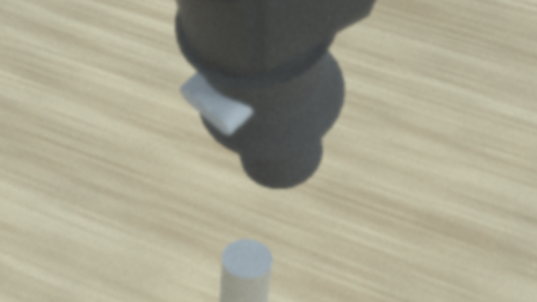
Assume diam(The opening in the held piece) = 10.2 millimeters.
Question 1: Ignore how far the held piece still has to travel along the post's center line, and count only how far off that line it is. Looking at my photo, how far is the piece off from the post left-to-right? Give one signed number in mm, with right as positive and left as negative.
+4.3 mm
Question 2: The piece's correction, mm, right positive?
-4.3 mm
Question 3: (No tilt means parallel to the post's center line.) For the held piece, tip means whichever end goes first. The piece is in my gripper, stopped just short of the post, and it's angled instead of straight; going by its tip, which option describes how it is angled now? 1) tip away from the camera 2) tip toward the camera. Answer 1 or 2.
1
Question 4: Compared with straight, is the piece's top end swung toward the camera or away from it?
The top end is swung toward the camera.
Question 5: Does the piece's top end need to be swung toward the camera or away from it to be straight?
The top end needs to be swung away from the camera.
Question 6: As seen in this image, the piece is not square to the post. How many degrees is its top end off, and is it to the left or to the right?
8 degrees, to the left
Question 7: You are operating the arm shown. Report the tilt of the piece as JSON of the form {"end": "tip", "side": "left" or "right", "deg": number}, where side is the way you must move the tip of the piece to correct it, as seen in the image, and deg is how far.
{"end": "tip", "side": "left", "deg": 8}
